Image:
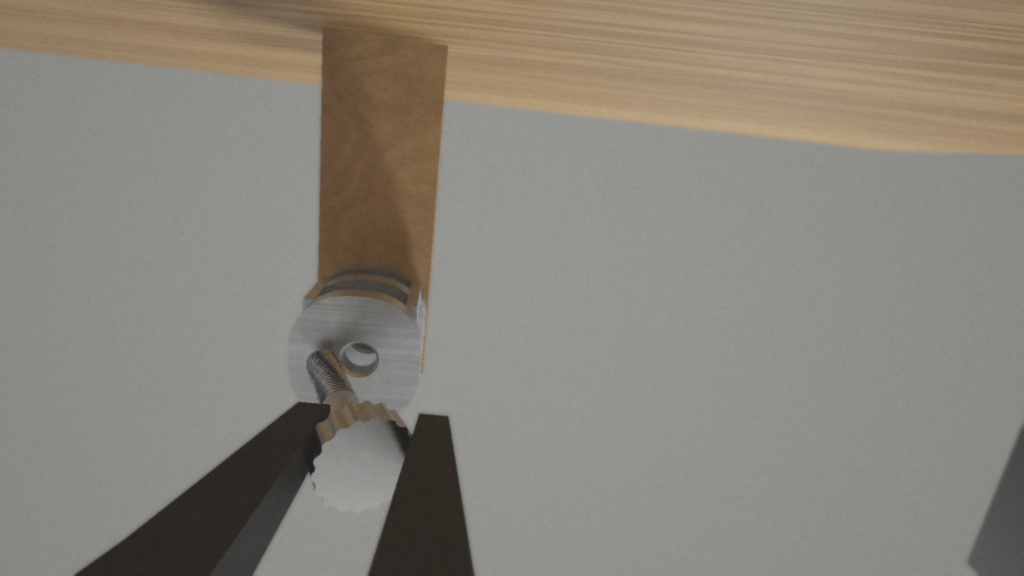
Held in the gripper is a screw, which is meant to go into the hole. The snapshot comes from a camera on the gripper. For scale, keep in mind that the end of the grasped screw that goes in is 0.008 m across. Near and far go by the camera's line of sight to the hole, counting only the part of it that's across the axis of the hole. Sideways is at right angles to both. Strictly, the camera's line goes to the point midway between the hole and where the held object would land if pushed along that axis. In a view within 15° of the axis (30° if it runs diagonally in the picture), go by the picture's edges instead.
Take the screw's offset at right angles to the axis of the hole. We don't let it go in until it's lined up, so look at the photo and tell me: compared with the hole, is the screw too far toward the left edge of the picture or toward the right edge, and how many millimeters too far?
Toward the left edge, 8.2 mm
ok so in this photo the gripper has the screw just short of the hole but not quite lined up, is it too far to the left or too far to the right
too far to the left
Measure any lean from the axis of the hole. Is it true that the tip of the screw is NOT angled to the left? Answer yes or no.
no
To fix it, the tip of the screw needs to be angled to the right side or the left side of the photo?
It needs to be angled to the right side.
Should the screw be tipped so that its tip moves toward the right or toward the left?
Its tip should move toward the right.
